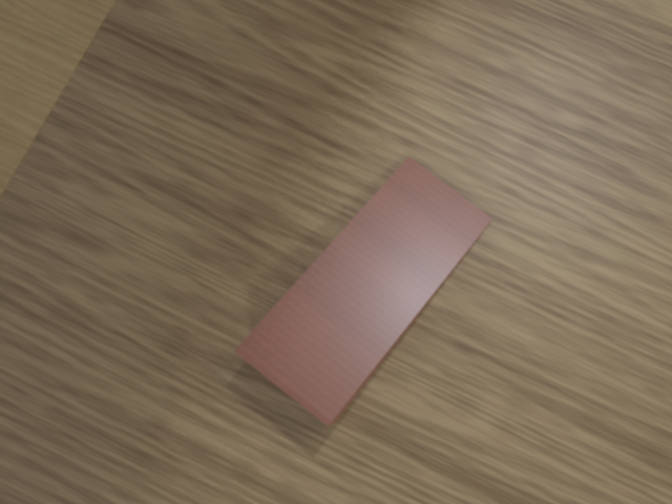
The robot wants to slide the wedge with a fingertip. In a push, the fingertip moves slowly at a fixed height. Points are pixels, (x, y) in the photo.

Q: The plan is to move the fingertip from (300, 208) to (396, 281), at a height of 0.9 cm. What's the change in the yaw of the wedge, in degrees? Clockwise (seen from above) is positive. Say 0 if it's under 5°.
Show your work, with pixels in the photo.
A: In the photo, it goes mostly right.
The center of mass is at (351, 309).
The push's line passes above the center of mass.
Pushing right, above the center of mass, turns it clockwise.
Answer: 35
